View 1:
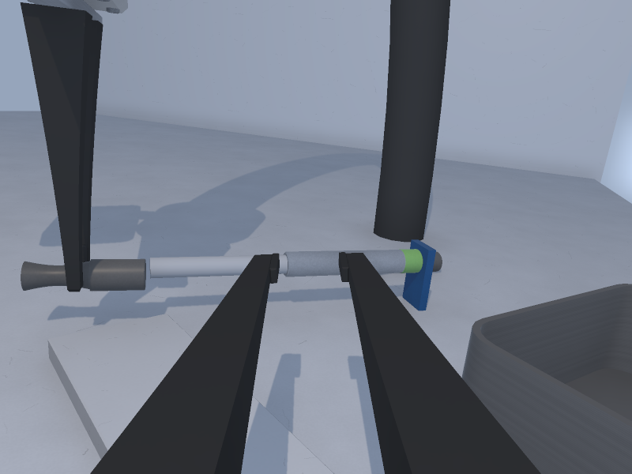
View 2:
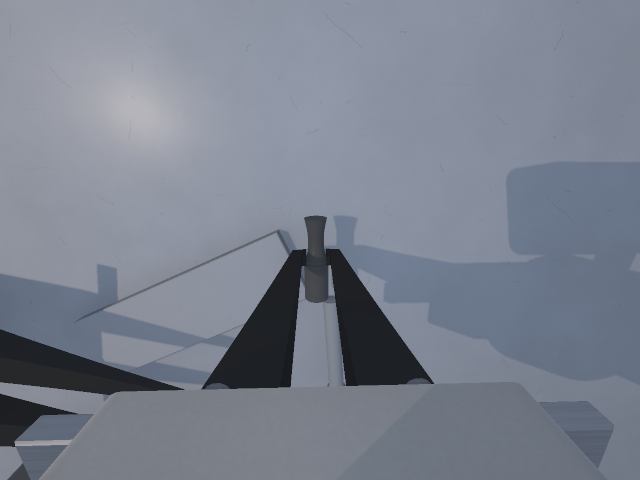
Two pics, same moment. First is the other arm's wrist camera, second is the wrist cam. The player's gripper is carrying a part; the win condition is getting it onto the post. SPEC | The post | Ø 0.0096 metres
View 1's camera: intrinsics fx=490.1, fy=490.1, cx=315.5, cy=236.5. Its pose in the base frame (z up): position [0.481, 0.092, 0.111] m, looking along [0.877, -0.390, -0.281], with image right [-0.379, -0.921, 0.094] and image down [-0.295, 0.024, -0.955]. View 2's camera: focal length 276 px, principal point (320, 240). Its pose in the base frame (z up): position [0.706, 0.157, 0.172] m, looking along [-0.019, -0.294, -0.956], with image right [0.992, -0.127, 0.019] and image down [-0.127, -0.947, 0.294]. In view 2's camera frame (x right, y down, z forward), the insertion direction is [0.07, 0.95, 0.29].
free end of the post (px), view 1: (150, 267)
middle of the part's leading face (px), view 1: (145, 274)
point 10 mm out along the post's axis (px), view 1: (126, 268)
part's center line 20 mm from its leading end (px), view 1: (96, 275)
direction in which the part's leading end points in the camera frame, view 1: [0.96, 0.01, 0.29]
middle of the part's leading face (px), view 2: (316, 297)
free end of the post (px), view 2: (330, 299)
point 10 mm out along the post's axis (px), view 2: (329, 284)
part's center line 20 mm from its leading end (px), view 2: (316, 265)
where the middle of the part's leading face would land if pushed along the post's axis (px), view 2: (317, 300)
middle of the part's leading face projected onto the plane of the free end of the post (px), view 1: (150, 274)
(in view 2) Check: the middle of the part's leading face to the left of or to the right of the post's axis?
left
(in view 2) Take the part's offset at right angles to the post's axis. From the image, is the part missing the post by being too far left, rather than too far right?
Yes
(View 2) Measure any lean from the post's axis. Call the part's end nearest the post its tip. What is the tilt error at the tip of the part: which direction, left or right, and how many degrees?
Left, 3°
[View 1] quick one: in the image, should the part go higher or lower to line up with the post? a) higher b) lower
a
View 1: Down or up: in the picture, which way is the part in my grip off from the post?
down
